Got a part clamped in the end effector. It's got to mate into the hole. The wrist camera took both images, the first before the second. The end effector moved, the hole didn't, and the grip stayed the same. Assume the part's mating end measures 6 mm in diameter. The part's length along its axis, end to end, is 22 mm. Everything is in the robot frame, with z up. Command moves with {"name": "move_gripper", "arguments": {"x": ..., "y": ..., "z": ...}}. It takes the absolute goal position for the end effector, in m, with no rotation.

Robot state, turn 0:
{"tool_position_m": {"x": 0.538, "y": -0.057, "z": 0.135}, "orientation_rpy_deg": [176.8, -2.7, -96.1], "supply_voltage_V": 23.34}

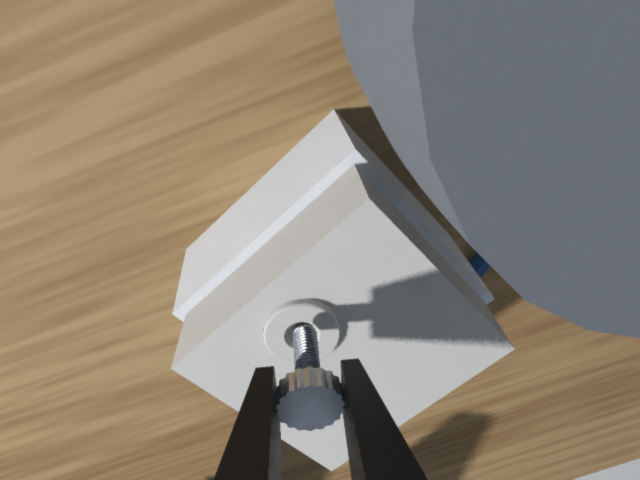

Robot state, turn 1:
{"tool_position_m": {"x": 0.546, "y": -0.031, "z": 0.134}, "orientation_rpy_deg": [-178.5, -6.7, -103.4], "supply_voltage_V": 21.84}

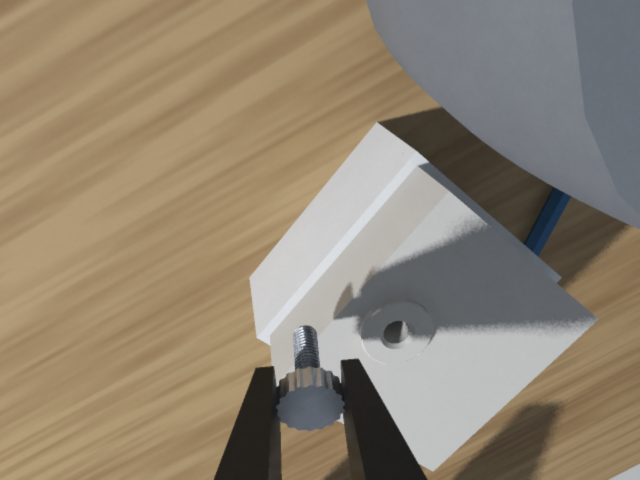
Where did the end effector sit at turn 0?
{"x": 0.538, "y": -0.057, "z": 0.135}

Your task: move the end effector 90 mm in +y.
{"name": "move_gripper", "arguments": {"x": 0.546, "y": 0.059, "z": 0.134}}
